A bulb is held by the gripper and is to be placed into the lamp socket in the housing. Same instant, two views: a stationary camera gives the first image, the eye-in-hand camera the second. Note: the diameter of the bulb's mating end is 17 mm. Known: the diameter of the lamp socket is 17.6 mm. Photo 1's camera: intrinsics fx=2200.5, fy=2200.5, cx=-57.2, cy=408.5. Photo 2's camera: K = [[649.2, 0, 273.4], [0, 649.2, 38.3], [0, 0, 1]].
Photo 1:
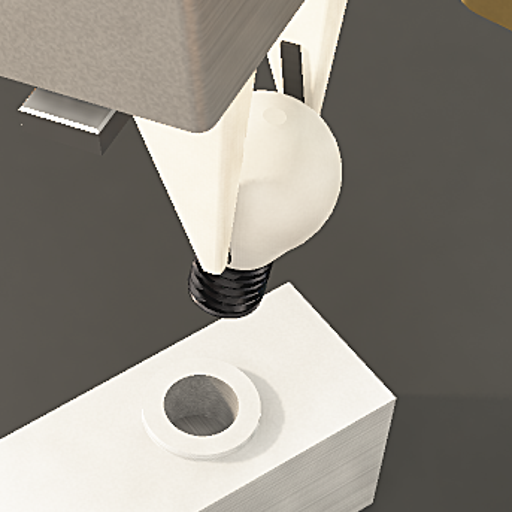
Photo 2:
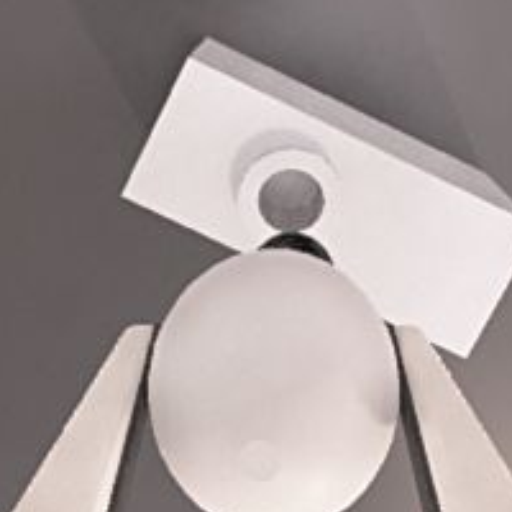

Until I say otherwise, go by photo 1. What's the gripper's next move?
Swing the bulb's rear end 7° to the left and 3° nearer to the camera, pivoting on its leading end. Move the bulb 3 mm to the left. Then push it straight in.
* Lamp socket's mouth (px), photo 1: (201, 405)
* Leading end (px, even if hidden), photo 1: (224, 291)
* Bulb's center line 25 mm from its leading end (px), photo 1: (246, 214)
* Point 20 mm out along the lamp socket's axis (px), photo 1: (206, 355)
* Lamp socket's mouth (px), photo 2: (291, 201)
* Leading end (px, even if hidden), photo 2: (292, 272)
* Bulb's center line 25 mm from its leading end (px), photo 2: (281, 334)
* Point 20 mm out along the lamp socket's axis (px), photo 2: (293, 232)
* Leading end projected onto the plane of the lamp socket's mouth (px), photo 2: (287, 192)
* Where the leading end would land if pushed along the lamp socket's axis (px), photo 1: (212, 407)
